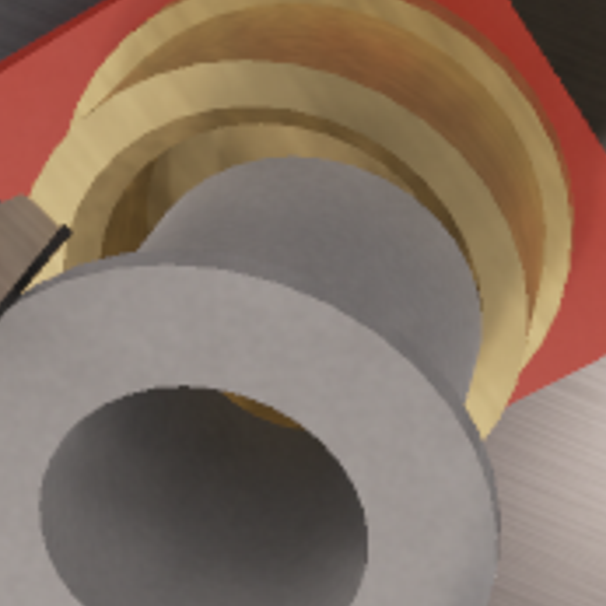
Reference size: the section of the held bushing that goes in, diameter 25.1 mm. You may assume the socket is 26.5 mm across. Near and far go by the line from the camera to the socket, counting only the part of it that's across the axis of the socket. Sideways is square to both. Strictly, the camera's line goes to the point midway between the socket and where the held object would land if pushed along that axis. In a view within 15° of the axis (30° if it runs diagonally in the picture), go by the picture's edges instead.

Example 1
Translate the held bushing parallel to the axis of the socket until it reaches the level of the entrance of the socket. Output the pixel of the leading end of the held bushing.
[310, 316]

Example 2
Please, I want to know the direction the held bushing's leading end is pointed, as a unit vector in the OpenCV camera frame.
[0.04, -0.39, 0.92]

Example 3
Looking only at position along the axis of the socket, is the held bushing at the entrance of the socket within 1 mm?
Yes

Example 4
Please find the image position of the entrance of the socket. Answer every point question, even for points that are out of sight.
[272, 305]

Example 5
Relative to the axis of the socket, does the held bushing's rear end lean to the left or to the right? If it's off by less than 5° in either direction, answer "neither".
neither

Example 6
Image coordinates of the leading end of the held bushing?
[309, 317]

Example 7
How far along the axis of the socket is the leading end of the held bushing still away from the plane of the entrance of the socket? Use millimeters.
0.2 mm

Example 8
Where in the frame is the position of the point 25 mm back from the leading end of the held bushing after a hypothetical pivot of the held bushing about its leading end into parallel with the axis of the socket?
[215, 508]

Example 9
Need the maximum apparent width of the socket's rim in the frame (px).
371 px

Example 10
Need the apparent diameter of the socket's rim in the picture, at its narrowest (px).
318 px

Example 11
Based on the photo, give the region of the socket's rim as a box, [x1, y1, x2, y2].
[90, 135, 453, 461]

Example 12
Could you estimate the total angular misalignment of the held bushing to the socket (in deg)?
0°
